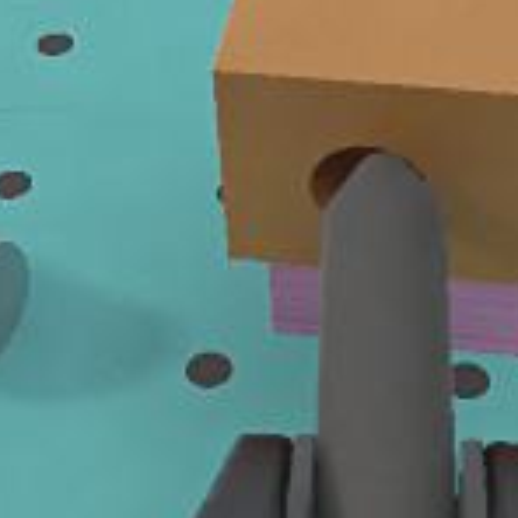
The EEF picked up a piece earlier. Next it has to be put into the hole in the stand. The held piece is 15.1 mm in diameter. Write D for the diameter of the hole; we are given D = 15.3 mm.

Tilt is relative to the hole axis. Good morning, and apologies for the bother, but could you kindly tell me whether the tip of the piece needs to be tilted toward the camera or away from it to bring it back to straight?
Away

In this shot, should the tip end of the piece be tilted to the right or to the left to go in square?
It should be tilted to the right.

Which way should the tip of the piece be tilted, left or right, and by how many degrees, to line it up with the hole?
Right, 7 degrees

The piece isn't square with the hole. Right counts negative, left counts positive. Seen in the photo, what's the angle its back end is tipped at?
-7°

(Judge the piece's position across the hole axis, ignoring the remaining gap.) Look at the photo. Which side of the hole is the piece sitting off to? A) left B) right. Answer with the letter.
B

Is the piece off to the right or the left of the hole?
It's off to the right.

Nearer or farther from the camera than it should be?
nearer

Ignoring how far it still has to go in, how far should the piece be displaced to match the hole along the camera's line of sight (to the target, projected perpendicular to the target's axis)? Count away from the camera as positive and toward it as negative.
+4.6 mm
